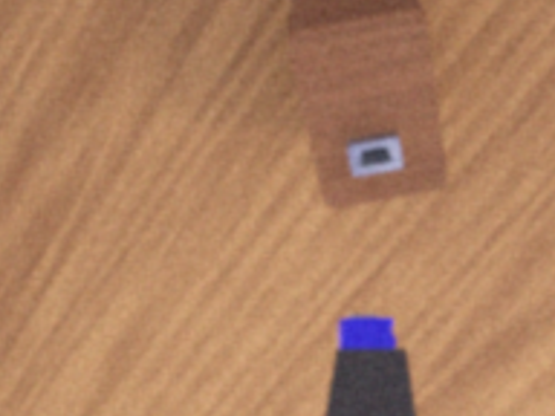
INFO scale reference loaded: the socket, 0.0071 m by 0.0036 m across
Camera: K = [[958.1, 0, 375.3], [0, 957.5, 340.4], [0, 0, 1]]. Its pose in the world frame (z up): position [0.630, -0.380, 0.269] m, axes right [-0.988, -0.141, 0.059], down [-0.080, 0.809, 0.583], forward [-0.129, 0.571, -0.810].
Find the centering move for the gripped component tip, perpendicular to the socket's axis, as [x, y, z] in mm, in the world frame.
[-0.9, -20.9, 0.0]
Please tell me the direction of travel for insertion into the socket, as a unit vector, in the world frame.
[0.00, 0.00, -1.00]
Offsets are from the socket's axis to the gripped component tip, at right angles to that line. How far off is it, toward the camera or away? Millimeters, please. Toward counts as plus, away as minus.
-20.1 mm
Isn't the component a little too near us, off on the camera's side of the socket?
No
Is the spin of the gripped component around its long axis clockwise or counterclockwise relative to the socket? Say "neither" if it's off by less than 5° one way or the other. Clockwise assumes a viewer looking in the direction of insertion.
Clockwise
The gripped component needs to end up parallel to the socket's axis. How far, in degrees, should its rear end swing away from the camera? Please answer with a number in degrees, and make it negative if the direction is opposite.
-0.8
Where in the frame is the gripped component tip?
(364, 319)
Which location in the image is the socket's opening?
(375, 157)
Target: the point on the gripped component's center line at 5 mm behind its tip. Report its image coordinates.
(365, 335)
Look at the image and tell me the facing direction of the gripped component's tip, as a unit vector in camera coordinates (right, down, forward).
[-0.06, -0.59, 0.80]
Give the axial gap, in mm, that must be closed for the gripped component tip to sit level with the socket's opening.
28.1 mm
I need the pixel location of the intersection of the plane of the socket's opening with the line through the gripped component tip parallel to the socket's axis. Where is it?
(357, 246)
